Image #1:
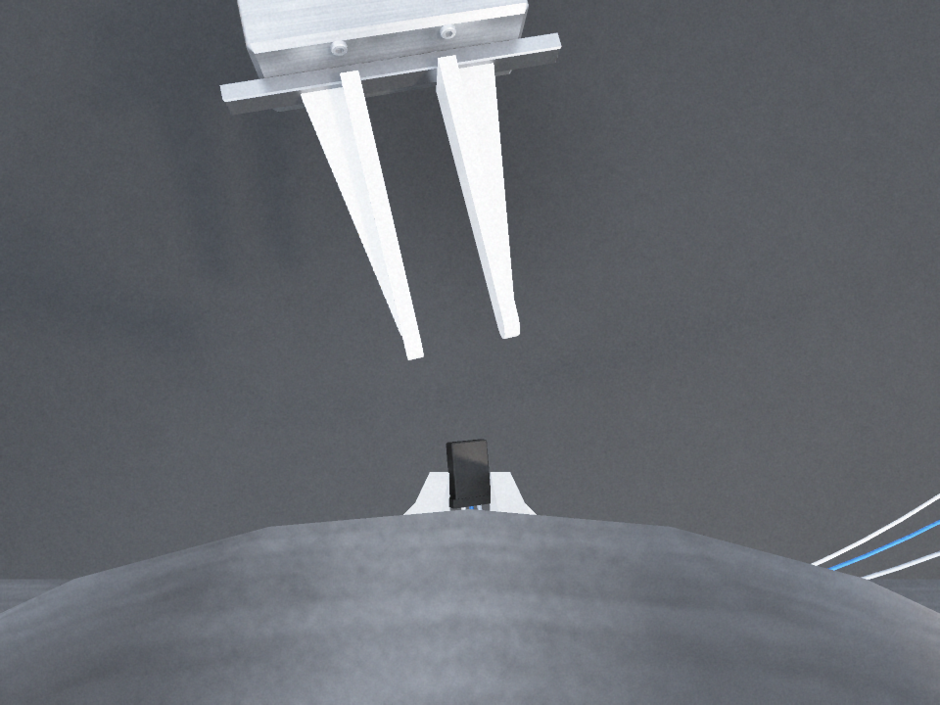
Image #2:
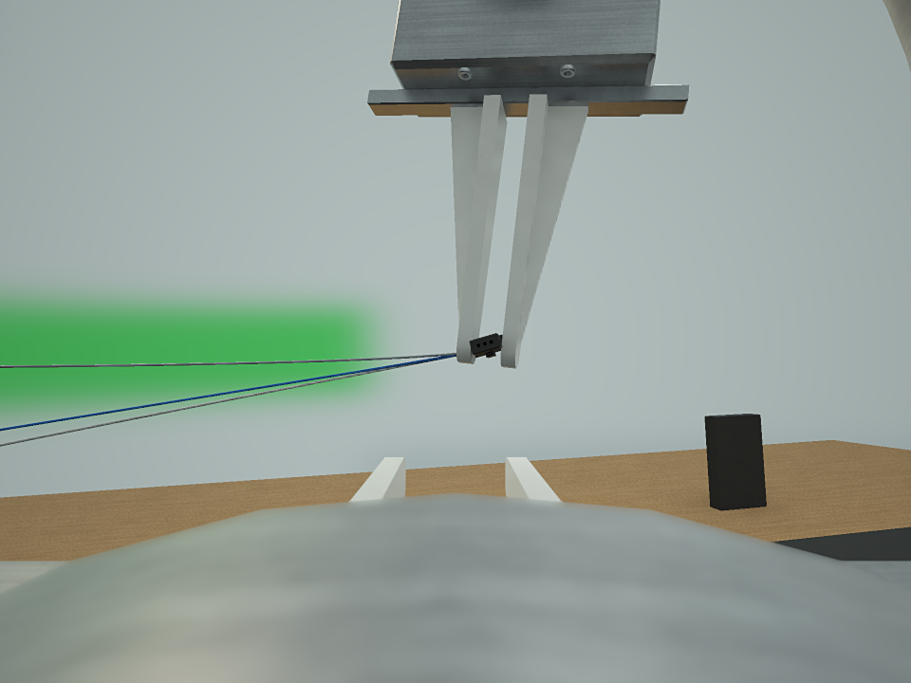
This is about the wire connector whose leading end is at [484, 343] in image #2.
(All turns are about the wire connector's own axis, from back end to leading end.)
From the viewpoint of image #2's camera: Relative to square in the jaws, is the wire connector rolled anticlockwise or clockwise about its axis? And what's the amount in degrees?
22° anticlockwise
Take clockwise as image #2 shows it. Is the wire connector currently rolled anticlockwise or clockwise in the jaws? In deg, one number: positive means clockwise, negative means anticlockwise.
-22
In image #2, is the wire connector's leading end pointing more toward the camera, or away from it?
toward
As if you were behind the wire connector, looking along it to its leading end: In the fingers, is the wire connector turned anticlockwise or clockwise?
clockwise
